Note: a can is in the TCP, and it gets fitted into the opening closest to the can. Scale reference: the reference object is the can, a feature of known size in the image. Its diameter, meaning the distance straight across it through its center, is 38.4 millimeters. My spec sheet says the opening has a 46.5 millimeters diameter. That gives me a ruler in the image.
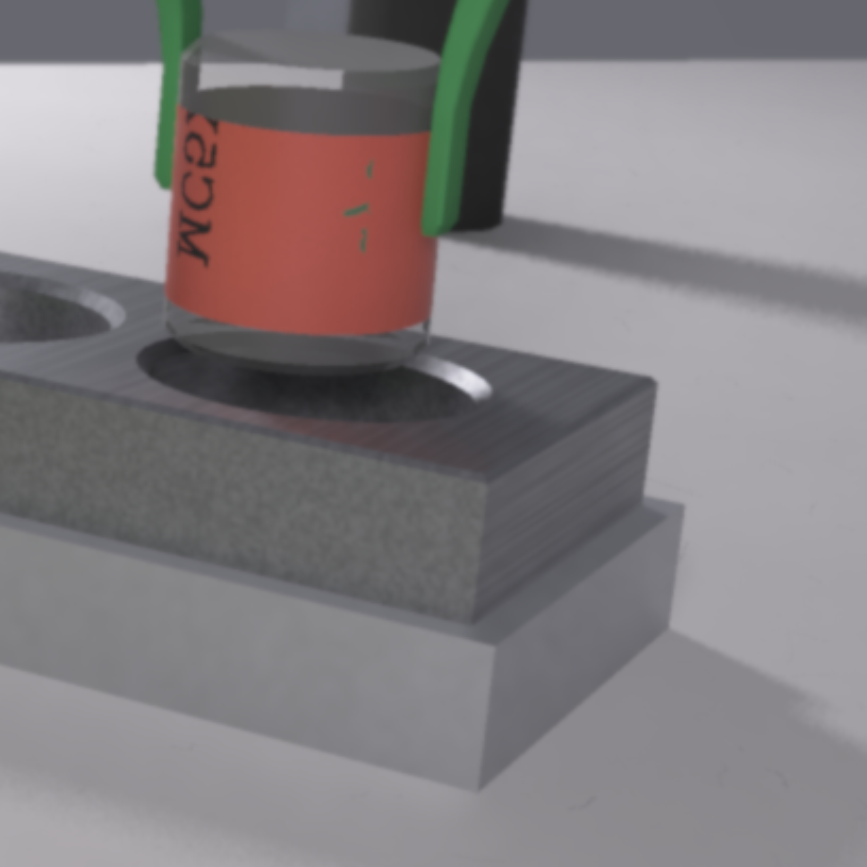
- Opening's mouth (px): (313,374)
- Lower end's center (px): (294,342)
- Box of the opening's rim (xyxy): [150, 334, 478, 418]
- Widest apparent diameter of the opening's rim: 329 px
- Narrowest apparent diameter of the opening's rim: 77 px
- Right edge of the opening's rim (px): (478,390)
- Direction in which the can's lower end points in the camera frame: [-0.06, 0.97, 0.25]
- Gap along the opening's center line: 2.2 mm
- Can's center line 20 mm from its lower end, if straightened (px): (308,206)
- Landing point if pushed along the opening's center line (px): (293,357)
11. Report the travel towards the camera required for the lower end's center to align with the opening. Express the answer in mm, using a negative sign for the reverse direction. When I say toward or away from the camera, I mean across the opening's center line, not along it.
9.1
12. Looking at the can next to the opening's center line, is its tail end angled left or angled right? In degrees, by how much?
1.1 deg left
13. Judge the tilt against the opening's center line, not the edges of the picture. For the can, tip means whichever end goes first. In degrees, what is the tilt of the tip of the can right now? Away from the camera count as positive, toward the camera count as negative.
+1.8°
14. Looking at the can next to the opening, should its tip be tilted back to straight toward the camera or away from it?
Its tip should be tilted back toward the camera.
